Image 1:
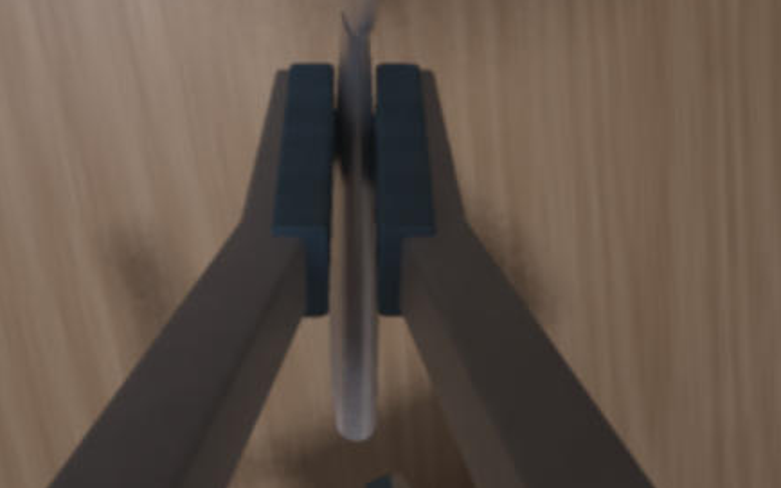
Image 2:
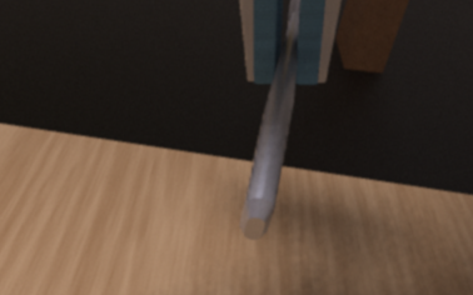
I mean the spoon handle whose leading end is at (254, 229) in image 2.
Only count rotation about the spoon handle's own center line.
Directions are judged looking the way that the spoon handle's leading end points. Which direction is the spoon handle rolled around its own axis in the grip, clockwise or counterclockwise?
Counterclockwise
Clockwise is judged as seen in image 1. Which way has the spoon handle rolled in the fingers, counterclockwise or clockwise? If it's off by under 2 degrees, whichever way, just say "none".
Counterclockwise
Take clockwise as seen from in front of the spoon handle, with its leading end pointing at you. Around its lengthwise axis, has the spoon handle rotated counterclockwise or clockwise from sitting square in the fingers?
Clockwise
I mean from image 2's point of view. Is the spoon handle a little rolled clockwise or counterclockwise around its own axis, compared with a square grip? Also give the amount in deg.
Clockwise, 10 degrees
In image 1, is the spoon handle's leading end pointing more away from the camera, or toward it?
Away
